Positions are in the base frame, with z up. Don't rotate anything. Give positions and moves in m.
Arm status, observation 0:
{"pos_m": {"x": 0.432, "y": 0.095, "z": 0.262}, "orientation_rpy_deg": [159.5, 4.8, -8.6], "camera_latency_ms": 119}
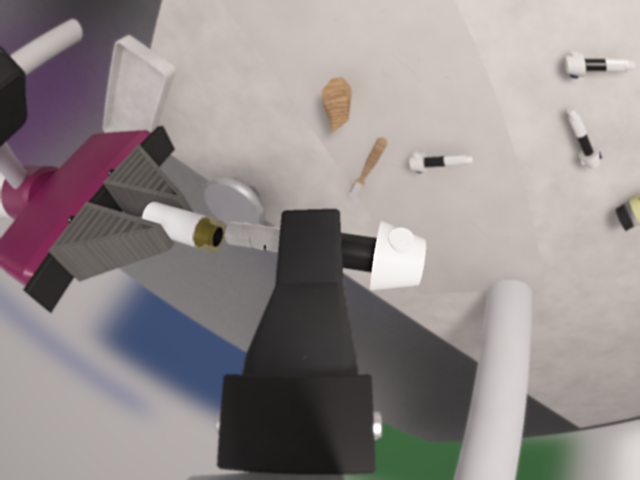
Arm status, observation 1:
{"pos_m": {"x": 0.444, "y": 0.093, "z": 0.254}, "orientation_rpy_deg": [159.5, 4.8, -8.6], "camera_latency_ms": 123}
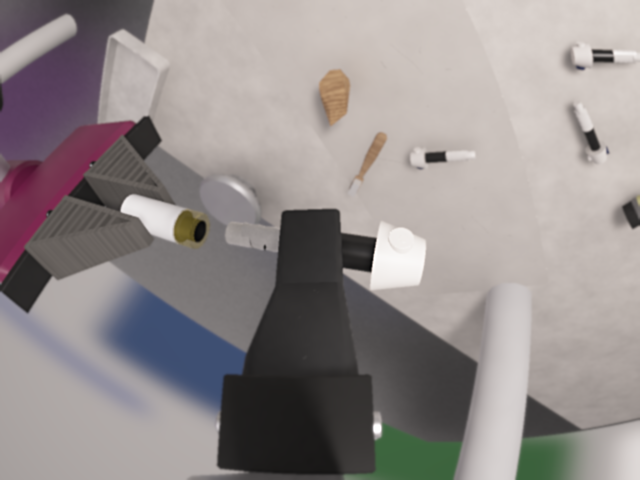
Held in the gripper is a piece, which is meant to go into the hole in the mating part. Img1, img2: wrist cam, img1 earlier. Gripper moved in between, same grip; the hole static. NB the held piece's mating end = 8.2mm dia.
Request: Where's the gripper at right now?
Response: {"x": 0.444, "y": 0.093, "z": 0.254}
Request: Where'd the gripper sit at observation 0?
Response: {"x": 0.432, "y": 0.095, "z": 0.262}
